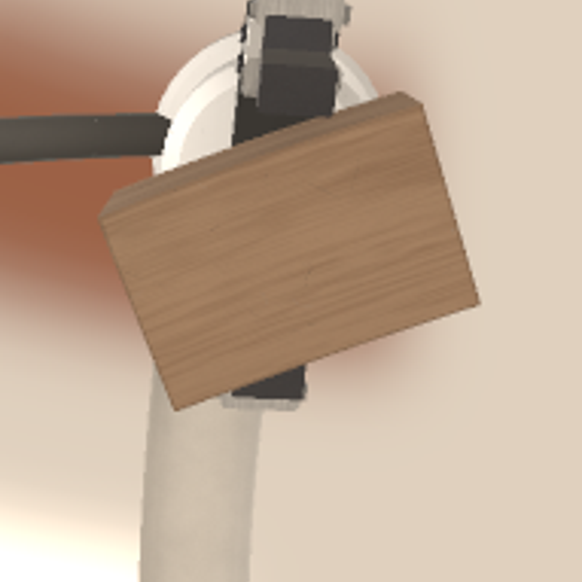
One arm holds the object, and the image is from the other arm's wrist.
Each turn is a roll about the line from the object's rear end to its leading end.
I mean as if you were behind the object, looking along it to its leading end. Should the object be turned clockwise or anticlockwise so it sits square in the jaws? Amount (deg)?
Anticlockwise, 24°
